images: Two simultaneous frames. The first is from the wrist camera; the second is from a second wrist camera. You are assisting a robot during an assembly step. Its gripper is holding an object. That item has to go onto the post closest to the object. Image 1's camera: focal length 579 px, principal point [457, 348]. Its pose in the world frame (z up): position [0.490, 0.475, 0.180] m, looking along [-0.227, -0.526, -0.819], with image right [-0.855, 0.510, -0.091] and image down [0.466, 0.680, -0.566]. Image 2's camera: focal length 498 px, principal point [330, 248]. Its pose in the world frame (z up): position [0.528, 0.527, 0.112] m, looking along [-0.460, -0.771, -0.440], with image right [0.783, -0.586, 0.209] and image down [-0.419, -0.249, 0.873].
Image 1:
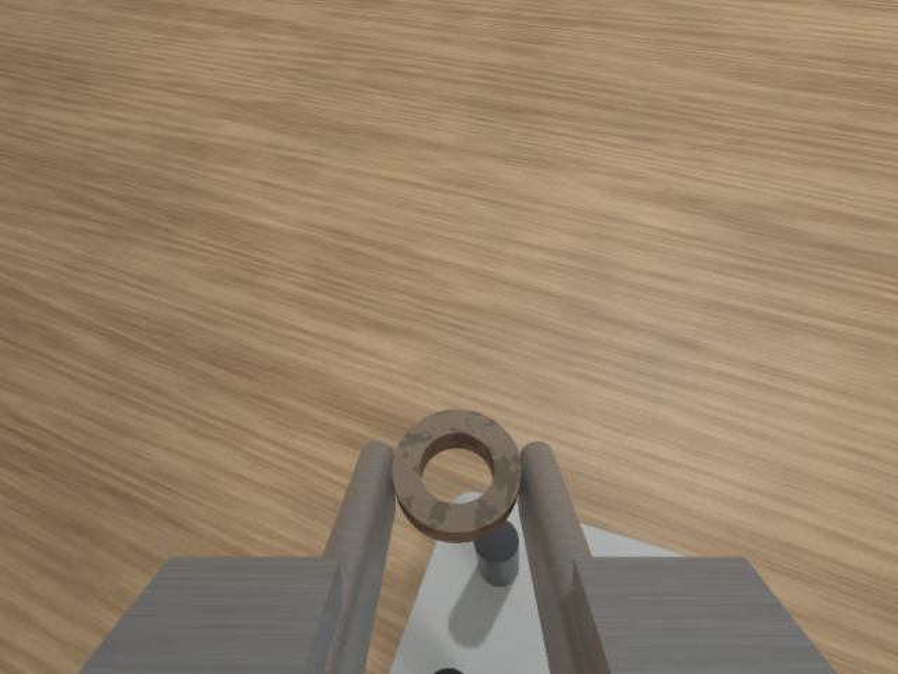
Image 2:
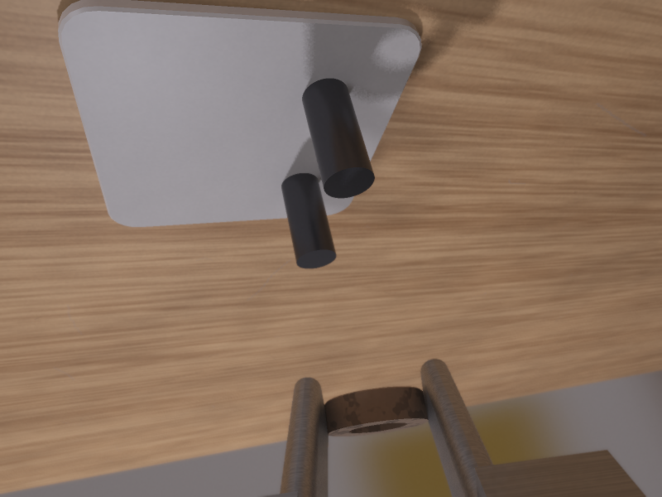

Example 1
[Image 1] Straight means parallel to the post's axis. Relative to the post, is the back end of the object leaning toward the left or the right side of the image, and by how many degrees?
Toward the right side, 5.1 degrees

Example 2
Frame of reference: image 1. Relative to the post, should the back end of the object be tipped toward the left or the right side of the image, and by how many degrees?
Toward the left side, 5.1 degrees

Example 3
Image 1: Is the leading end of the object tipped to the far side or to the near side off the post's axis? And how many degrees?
1.3 deg to the far side

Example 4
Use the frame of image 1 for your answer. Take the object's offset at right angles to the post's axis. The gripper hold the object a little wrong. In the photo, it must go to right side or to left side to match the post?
Right side

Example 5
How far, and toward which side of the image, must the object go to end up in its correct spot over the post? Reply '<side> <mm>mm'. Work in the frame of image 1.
right 5mm
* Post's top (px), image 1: [496, 539]
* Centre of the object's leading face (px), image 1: [457, 481]
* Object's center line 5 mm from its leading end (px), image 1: [457, 468]
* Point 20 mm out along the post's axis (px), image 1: [491, 504]
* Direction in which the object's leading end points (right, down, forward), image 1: [0.00, 0.56, 0.83]
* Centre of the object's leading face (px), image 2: [373, 397]
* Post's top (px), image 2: [316, 259]
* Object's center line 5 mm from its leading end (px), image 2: [377, 425]
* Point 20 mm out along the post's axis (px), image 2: [336, 348]
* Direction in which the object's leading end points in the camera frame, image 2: [-0.12, -0.89, 0.45]
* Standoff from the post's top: 31 mm
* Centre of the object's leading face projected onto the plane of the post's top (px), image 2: [338, 254]
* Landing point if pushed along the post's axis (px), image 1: [471, 540]
